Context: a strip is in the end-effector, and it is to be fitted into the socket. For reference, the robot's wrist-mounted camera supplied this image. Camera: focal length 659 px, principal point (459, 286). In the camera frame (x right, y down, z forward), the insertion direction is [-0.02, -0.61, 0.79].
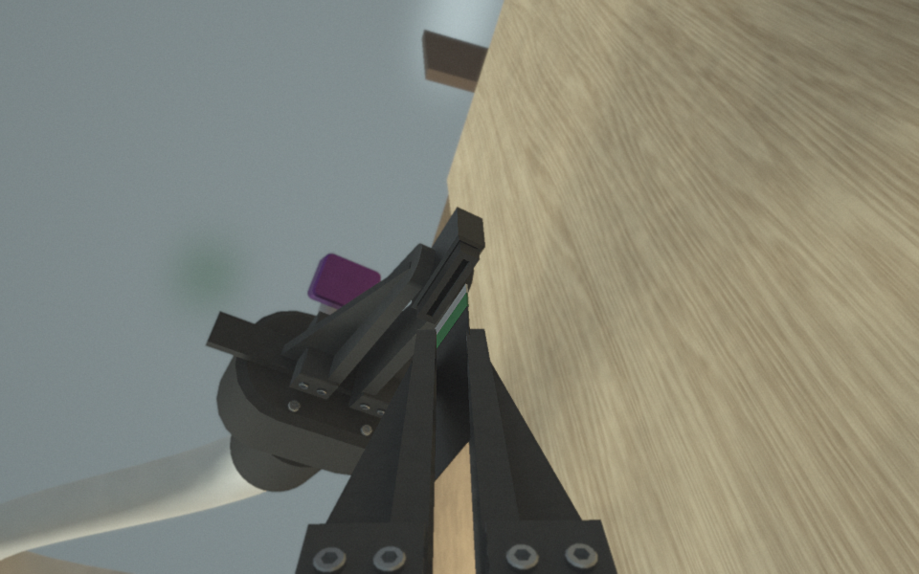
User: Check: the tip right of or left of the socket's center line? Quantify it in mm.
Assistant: 0.1 mm left
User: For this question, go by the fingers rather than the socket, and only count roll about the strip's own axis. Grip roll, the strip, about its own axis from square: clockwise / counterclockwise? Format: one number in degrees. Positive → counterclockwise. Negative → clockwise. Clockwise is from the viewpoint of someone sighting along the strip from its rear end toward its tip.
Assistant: -28.5
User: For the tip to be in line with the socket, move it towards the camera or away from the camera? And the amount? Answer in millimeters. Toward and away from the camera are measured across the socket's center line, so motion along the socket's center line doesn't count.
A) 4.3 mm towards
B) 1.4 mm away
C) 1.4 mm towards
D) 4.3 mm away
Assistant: D
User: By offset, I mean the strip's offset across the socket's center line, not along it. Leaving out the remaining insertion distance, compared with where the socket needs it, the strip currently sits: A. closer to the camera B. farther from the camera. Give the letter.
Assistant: A
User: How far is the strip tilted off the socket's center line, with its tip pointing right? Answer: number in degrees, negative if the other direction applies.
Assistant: -0.3
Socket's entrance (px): (447, 289)
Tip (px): (447, 312)
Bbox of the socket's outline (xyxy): [426, 259, 469, 316]
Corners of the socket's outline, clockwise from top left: (463, 259), (469, 262), (431, 316), (426, 314)
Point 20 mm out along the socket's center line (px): (447, 330)
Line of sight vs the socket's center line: 37.5°
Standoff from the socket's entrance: 16.8 mm
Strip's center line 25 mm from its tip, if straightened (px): (447, 373)
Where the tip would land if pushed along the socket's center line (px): (446, 278)
